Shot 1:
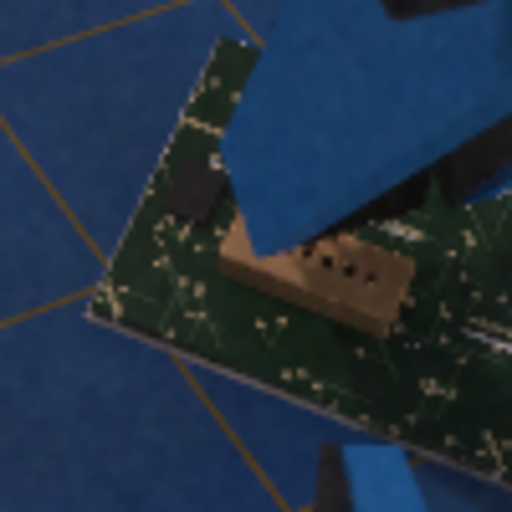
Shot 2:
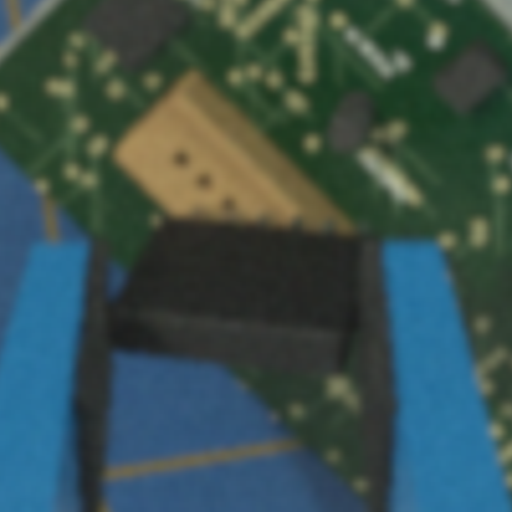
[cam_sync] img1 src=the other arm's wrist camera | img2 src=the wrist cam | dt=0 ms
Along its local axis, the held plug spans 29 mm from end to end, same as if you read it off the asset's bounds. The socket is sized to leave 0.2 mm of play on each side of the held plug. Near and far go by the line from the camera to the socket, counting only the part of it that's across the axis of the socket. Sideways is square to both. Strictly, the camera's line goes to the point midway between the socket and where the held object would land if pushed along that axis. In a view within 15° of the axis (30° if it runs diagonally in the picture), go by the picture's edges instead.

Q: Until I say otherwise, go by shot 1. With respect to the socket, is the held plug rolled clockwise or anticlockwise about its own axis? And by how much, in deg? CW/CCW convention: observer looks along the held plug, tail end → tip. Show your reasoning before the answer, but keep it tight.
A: Across its tip, its midline runs from (287, 253) to (402, 216)
Matched to the socket, that would run from (288, 213) to (401, 257)
So it's rolled about 43° anticlockwise
Answer: 43 degrees anticlockwise

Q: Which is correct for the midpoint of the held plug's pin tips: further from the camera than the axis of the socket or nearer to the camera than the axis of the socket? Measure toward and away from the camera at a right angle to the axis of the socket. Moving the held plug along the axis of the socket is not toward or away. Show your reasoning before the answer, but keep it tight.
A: Shot 1: tip at (344, 235), socket at (317, 257)
Shot 2: tip at (280, 219), socket at (240, 218)
Let g be the gap along the axis, d the offset away from shot 1's camera, and s the offset to the right in shot 1
s ≈ 3.4 mm
In shot 1 it looks 3.9 mm out along the axis: 0.41 g + 0.91 d - 0.01 s = 3.9
In shot 2 it looks -1.8 mm out along the axis: 0.44 g - 0.89 d + 0.1 s = -1.8
Solving: g = 2.0 mm, d = 3.4 mm
Answer: further

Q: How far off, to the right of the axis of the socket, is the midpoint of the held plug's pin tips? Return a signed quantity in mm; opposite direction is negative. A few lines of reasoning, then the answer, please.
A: Tip at (344, 235), socket at (317, 257)
Gap along the axis ≈ 2.0 mm
Pushed straight in, it lands at (343, 240)
Its miss has a component of 22.6 px to the right
Scale that way ≈ 6.62 px/mm
Offset = 22.6 / 6.62 = 3.4 mm
Answer: 3.4

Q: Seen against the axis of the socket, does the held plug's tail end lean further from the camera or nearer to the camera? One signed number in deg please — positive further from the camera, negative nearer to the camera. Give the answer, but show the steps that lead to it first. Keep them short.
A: Tip at (344, 235)
10 mm back along its center line: (350, 207)
If it were straight, that would be at (350, 207)
The difference has a component of 0.0 px further from the camera
At about 6.25 px/mm, that's 0.0 / 6.25 = 0.0 mm
Its tail end leans asin(0.0 / 10) = 0° that way
Answer: 0

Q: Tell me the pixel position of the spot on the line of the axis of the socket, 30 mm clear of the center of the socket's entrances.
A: (332, 169)

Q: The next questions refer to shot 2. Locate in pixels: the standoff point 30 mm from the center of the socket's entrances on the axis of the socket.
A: (176, 345)

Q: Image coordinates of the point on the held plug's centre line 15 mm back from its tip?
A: (252, 279)

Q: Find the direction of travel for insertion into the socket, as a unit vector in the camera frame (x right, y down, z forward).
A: [0.19, -0.43, 0.88]

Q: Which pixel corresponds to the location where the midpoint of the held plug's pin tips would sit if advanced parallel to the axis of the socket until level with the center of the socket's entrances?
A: (284, 211)
